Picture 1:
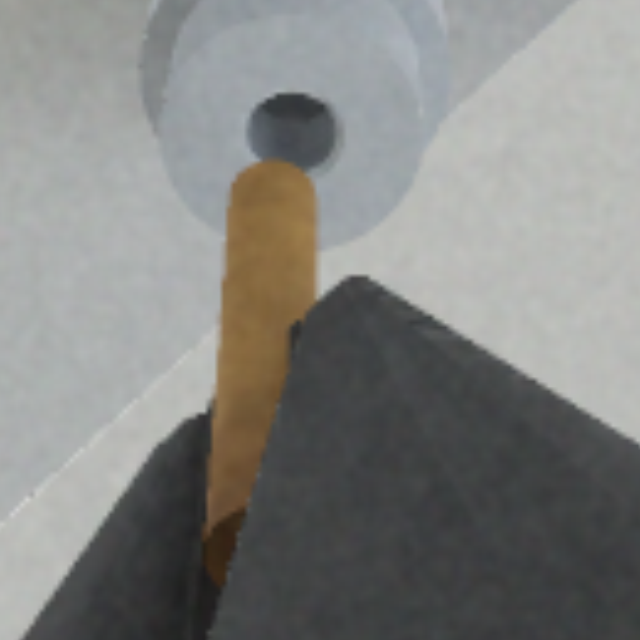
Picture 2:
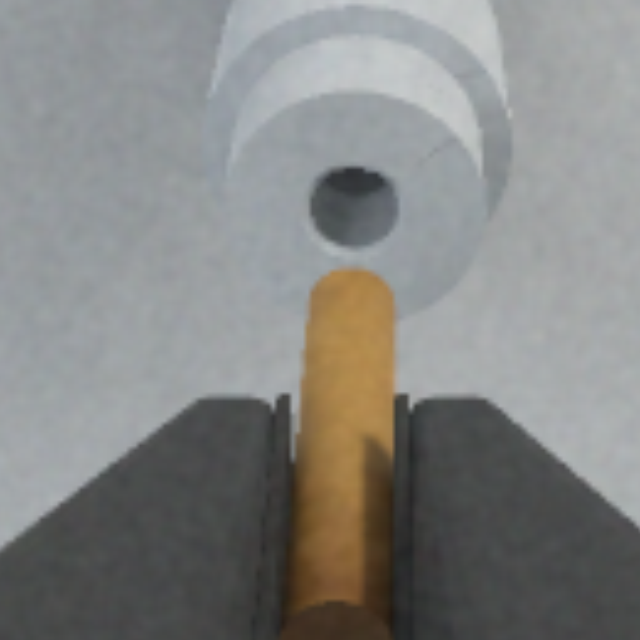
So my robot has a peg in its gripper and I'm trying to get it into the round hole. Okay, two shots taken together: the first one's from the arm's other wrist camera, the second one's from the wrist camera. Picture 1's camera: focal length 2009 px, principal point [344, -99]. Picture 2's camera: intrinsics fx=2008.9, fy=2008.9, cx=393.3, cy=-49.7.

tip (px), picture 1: [272, 199]
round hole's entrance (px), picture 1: [291, 136]
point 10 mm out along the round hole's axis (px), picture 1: [286, 218]
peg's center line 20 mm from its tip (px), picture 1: [266, 415]
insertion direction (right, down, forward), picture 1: [0.00, -0.34, 0.94]
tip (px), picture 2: [351, 306]
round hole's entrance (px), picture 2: [354, 211]
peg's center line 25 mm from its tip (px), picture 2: [339, 582]
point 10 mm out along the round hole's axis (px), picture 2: [351, 295]
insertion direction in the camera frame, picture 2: [0.00, -0.34, 0.94]
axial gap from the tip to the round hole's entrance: 9.3 mm
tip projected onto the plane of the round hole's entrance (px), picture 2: [354, 228]
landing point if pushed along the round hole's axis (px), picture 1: [277, 124]
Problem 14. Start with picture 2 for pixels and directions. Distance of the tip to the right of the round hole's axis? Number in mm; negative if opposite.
0.0
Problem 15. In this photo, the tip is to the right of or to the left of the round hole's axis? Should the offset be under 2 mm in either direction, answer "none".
none
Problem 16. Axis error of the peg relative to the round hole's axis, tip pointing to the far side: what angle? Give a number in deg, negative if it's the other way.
1
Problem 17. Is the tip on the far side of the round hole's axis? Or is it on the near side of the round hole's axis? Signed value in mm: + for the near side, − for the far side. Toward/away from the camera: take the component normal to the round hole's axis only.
-1.1
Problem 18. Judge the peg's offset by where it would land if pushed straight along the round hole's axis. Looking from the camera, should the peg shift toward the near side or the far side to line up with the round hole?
Near side
